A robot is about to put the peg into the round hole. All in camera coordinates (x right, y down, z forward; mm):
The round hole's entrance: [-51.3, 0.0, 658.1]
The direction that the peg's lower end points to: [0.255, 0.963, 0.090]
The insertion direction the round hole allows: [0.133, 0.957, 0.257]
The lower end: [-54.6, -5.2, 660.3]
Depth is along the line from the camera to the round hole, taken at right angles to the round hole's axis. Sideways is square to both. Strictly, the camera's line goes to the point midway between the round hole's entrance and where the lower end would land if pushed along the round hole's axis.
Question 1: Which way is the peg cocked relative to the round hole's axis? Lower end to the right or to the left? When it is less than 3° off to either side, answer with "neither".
right

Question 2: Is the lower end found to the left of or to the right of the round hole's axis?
left

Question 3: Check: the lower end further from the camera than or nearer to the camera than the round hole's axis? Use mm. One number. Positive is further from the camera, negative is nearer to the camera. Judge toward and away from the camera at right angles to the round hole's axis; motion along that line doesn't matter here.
4

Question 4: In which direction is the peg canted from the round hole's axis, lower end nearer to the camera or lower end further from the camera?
nearer
